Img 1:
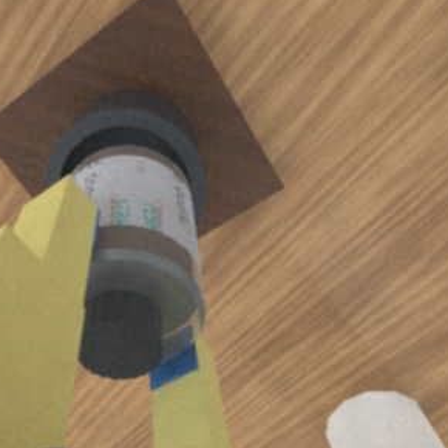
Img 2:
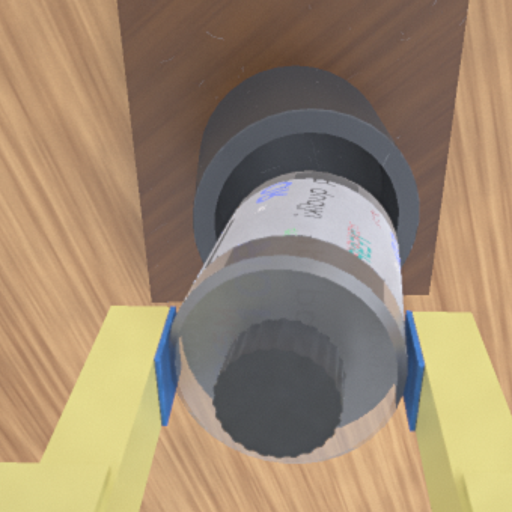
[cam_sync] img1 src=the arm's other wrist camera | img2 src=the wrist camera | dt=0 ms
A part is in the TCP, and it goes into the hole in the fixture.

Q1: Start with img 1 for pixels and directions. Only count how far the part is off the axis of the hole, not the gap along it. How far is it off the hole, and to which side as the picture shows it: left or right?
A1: 2.2 mm to the right
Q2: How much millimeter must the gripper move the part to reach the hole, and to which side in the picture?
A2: 2.2 mm to the left
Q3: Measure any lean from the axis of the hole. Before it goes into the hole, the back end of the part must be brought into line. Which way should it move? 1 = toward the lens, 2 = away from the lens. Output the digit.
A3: 1
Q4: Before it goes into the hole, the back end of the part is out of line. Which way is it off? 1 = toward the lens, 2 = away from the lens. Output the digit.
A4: 2
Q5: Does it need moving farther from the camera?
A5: Yes.
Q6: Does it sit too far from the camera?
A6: No.
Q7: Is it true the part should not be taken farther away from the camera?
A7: No
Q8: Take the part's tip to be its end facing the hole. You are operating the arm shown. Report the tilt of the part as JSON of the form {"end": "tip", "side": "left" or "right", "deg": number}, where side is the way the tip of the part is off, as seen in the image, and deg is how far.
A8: {"end": "tip", "side": "left", "deg": 4}
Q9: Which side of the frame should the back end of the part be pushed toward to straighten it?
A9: Left
